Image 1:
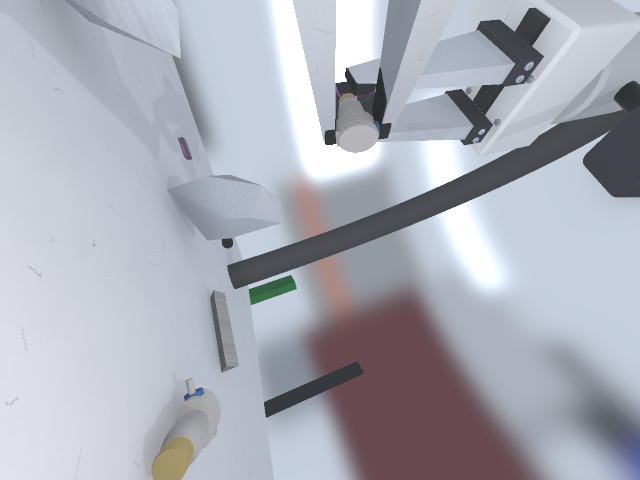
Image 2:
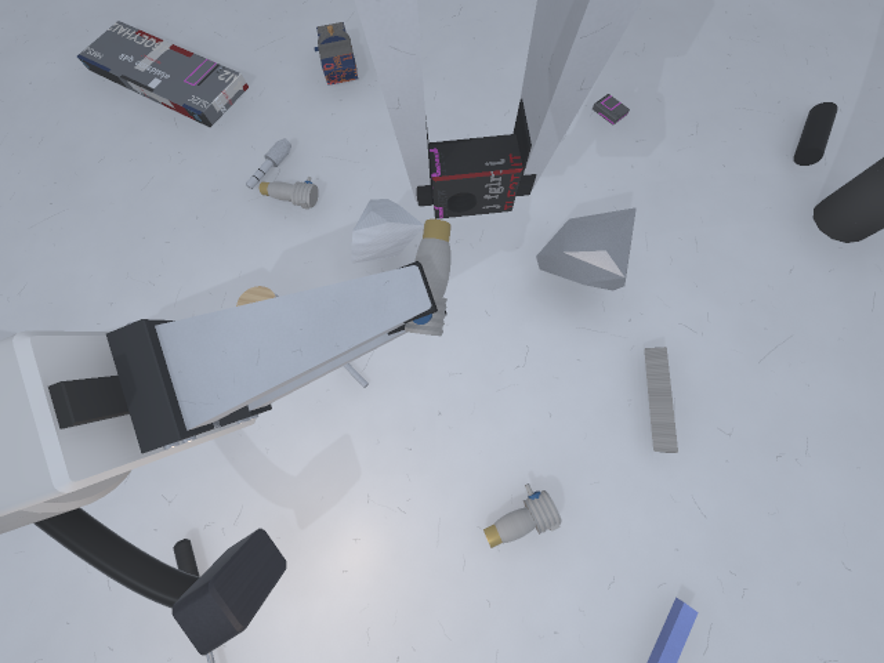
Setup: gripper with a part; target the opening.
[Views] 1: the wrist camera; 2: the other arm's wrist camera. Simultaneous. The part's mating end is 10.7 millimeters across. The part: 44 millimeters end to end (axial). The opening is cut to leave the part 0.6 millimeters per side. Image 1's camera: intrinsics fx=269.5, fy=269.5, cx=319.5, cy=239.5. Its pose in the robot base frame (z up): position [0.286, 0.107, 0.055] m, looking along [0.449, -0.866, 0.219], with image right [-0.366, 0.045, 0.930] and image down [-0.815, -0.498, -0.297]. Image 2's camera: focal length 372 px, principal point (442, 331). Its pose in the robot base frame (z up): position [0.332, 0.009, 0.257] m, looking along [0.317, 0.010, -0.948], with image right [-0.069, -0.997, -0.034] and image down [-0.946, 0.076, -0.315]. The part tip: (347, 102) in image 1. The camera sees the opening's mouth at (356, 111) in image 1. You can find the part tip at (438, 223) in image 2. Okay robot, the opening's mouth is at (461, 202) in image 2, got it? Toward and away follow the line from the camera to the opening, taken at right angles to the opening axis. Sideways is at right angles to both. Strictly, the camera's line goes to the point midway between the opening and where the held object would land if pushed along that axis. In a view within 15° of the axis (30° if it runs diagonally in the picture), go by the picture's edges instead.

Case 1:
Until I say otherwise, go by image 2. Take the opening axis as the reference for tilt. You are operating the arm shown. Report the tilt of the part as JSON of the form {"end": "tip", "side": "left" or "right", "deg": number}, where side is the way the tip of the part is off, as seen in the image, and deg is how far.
{"end": "tip", "side": "right", "deg": 15}

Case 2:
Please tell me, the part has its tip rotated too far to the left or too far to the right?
Too far to the right.

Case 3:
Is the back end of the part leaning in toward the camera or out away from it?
away
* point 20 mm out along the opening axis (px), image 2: (468, 249)
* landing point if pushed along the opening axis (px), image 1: (346, 100)
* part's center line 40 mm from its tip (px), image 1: (357, 135)

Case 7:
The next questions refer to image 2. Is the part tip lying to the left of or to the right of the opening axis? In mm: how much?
left, 10.2 mm

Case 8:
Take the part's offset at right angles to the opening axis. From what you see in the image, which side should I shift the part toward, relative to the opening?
The right
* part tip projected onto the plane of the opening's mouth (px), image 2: (437, 218)
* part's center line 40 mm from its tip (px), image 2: (425, 322)

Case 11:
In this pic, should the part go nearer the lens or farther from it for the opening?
Nearer
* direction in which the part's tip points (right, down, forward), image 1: [-0.05, -0.75, 0.66]
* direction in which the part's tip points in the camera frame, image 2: [0.13, -0.99, -0.01]

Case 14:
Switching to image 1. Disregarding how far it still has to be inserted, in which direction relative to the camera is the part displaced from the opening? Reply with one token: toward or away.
toward

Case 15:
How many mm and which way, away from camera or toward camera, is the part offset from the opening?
12.7 mm toward the camera.
